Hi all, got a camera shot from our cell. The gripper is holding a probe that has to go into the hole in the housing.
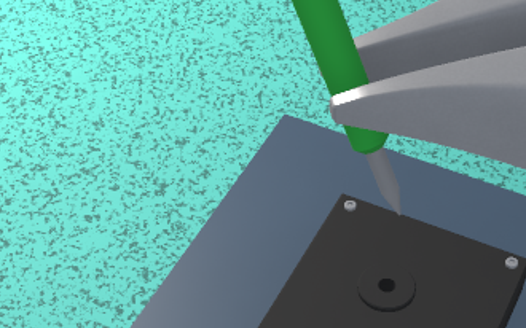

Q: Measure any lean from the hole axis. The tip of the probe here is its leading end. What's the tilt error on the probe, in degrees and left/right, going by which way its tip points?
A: 26° right

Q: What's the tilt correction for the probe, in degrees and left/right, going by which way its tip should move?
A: 26° left

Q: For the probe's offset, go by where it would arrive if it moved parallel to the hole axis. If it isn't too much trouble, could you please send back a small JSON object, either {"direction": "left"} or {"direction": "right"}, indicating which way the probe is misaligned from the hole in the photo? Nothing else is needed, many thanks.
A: {"direction": "right"}

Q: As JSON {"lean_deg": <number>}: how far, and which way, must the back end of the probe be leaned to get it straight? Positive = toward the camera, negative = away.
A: {"lean_deg": 18}
